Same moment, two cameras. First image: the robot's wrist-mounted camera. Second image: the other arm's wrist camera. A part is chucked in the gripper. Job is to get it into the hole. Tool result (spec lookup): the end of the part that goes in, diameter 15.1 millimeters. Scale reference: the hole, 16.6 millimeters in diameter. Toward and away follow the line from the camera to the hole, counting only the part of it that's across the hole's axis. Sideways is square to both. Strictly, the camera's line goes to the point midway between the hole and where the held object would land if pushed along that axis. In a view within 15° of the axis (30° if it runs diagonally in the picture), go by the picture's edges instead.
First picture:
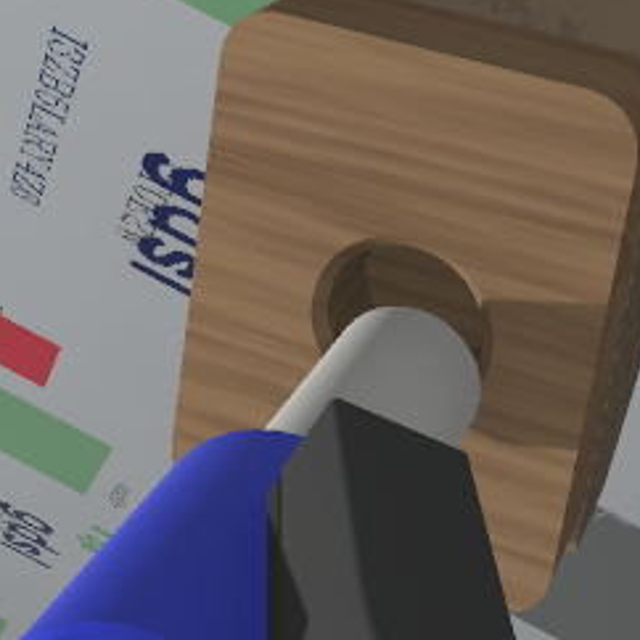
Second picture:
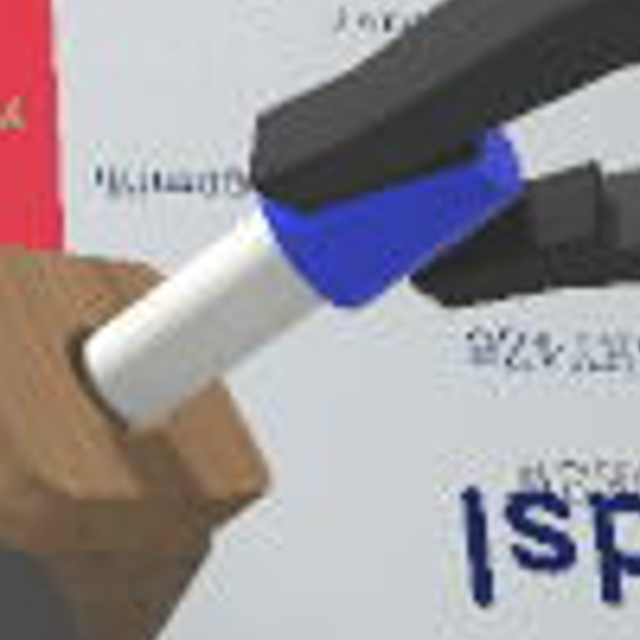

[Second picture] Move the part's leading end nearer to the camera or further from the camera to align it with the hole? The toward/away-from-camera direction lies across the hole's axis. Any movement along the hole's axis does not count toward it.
Further
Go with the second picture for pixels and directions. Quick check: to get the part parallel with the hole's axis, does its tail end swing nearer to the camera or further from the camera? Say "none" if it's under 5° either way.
none
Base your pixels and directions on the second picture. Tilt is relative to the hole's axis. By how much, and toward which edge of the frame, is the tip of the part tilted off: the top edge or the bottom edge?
3° toward the top edge
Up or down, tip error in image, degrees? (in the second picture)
Up 3°
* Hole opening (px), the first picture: [400, 327]
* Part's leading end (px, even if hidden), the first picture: [407, 375]
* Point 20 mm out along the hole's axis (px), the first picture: [327, 415]
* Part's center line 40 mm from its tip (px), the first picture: [265, 588]
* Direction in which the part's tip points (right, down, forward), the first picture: [0.35, -0.18, 0.92]
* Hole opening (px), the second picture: [115, 380]
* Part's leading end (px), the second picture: [119, 382]
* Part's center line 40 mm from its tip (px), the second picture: [333, 226]
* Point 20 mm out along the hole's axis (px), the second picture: [212, 299]
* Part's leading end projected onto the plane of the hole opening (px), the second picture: [107, 392]
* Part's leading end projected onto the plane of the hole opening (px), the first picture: [415, 365]
